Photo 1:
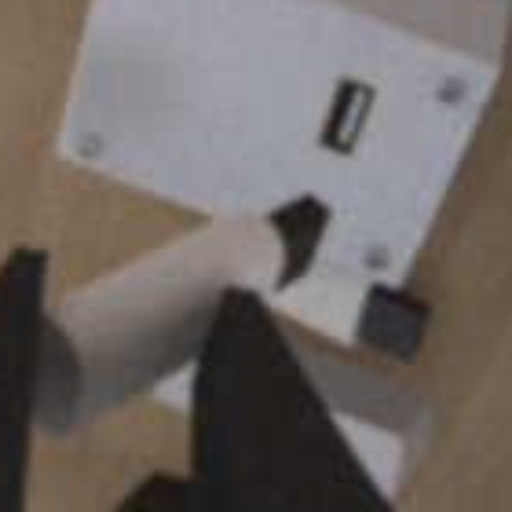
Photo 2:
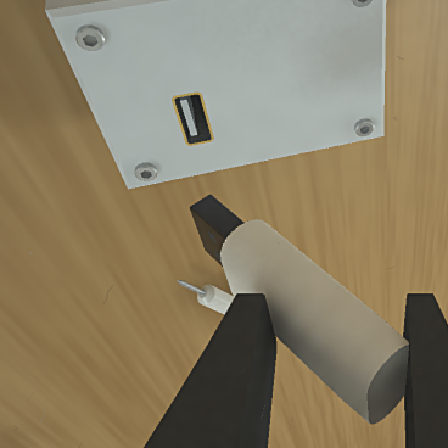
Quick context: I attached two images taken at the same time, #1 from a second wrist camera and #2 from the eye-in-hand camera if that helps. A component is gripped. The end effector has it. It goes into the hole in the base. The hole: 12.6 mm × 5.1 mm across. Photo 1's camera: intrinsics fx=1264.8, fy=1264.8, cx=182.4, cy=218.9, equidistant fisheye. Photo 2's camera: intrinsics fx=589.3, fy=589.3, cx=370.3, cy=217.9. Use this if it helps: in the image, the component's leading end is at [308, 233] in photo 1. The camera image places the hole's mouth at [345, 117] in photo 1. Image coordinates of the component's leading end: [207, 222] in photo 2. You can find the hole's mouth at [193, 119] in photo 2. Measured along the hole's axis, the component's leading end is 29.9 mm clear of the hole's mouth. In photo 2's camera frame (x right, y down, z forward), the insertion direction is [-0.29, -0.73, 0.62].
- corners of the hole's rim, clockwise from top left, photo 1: [343, 77], [375, 90], [348, 155], [317, 143]
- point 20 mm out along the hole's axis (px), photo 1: [320, 188]
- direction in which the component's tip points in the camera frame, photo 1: [0.70, -0.35, 0.62]
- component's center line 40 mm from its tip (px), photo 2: [364, 362]
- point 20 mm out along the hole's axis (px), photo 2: [204, 185]
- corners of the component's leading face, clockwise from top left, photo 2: [188, 206], [210, 192], [224, 237], [204, 250]
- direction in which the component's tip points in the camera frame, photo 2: [-0.71, -0.51, 0.48]
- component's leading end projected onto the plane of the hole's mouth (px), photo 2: [190, 118]
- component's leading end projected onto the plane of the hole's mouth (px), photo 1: [348, 121]
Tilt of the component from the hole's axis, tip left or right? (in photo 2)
left
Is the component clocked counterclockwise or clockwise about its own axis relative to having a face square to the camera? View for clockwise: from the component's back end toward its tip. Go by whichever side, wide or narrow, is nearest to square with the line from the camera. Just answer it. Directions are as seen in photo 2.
clockwise
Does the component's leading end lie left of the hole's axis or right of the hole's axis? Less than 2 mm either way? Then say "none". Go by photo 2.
none
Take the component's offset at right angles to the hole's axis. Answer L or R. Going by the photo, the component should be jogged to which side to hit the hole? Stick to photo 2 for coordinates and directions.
R
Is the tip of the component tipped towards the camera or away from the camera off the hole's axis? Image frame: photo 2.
away
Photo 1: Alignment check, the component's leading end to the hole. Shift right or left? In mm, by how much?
left, 0.6 mm
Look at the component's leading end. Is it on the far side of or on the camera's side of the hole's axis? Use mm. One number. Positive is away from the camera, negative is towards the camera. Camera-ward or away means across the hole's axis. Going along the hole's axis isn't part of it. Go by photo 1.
0.5
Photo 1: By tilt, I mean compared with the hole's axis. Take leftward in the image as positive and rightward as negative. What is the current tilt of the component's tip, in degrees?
-28.5°
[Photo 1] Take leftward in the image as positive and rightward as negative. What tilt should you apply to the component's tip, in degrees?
28.5°
